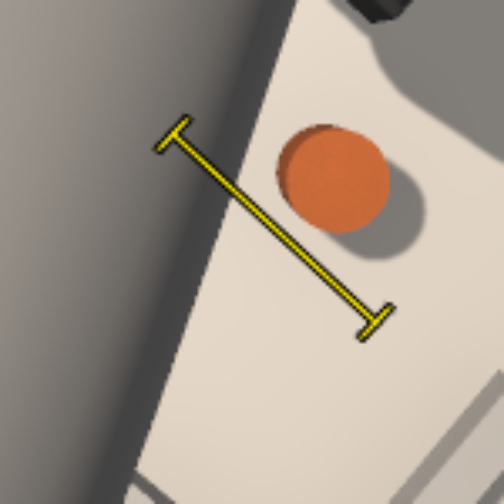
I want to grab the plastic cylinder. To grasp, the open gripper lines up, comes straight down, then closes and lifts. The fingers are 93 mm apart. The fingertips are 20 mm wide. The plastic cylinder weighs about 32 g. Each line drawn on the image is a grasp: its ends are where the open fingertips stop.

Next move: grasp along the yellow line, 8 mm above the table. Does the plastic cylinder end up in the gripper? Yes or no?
No
